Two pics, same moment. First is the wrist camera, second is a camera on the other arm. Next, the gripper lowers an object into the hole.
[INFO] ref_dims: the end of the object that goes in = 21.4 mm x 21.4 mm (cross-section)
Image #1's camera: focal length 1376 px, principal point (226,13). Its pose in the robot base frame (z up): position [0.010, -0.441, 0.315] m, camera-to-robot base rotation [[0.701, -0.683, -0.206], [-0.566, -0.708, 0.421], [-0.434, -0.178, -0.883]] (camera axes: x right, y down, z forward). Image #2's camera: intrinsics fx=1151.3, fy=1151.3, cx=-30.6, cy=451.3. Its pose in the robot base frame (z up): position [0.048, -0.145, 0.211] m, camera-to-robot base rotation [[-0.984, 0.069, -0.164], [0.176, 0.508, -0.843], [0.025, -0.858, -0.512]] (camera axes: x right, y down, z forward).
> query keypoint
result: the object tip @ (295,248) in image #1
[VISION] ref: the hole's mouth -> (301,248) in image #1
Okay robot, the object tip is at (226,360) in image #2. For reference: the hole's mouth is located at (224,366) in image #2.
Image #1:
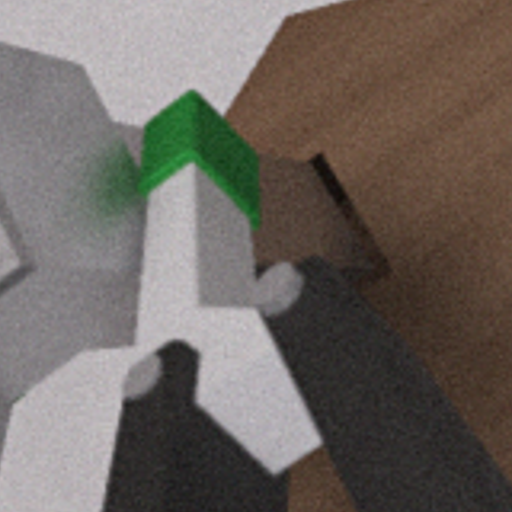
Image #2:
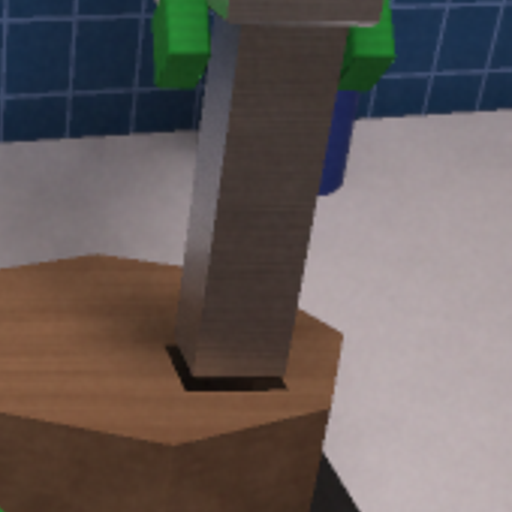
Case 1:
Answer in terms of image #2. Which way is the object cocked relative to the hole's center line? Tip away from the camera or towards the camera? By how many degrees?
0°
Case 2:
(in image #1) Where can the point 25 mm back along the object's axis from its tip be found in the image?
(234,244)
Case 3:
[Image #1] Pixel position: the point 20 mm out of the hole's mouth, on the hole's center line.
(253,244)
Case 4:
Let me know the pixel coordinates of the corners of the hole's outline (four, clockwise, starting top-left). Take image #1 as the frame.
(215,227), (320,150), (393,270), (281,346)
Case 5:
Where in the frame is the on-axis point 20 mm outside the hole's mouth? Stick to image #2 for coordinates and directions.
(236,289)
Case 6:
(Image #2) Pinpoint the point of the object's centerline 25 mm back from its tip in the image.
(242,261)
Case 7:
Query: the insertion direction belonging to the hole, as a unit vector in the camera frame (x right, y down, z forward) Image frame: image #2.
[-0.03, 0.86, 0.51]
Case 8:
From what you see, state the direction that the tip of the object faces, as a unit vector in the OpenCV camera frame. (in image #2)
[-0.02, 0.86, 0.51]
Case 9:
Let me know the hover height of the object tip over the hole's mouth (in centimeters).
0.17
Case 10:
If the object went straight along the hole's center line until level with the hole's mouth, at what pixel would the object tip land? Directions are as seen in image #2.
(226,366)
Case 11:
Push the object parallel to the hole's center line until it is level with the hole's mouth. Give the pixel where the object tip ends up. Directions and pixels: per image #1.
(299,249)
